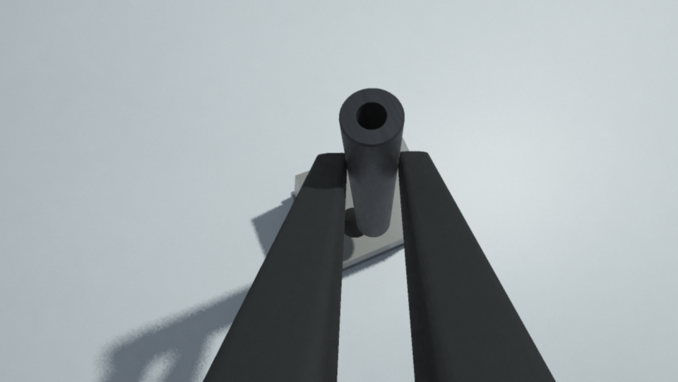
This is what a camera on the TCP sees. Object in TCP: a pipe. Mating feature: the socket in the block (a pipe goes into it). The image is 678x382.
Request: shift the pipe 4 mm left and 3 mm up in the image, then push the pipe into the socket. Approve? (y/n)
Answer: No. Swing the pipe's top 11 degrees right, pivoting on its leading end. Then make that move, and guide it straight in.
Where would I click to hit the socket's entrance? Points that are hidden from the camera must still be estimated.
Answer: [354, 222]
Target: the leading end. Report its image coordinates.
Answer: [373, 220]
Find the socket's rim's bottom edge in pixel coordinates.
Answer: [354, 237]
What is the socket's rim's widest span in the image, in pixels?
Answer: 31 px
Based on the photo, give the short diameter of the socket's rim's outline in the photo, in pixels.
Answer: 30 px
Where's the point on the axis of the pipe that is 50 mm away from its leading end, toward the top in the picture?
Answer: [372, 160]
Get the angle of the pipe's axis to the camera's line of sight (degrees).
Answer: 14 degrees
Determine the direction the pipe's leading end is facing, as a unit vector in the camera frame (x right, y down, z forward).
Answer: [0.07, 0.31, 0.95]
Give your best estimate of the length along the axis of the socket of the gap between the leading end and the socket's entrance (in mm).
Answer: 15 mm
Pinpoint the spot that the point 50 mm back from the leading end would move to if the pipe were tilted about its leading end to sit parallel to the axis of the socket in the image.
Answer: [419, 163]
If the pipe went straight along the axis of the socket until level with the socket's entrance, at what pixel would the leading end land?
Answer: [365, 230]
